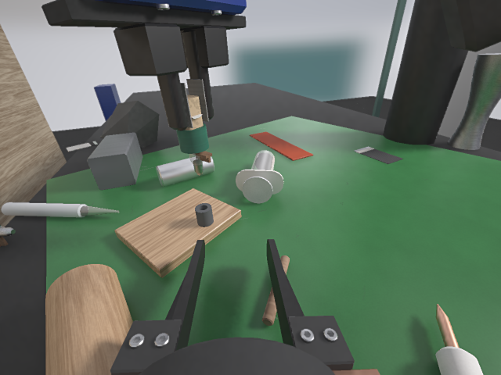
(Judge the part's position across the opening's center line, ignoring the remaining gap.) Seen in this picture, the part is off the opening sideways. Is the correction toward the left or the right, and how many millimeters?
Toward the left, 1.7 mm

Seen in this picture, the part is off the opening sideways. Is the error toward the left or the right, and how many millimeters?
Toward the right, 1.7 mm
